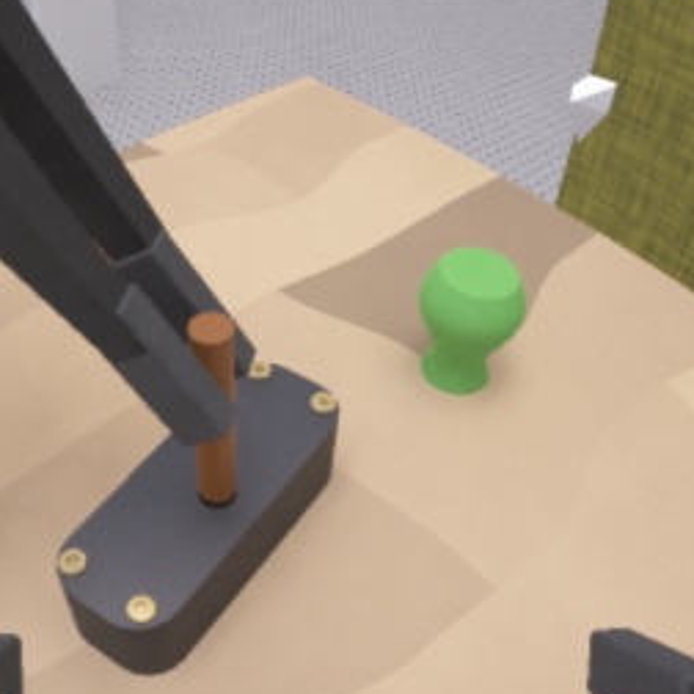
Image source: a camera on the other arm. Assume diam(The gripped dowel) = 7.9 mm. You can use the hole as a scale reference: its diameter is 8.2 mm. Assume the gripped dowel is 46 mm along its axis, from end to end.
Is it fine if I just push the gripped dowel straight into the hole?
Yes. It's lined up and straight, so guide it straight in.
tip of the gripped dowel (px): (217, 487)
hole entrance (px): (217, 492)
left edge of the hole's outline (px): (198, 493)
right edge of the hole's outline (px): (236, 492)
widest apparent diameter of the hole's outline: 39 px
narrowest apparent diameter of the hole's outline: 31 px
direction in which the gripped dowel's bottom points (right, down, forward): [-0.01, 0.62, 0.78]
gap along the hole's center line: 1.8 mm
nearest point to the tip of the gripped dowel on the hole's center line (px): (217, 487)
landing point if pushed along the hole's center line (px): (217, 492)
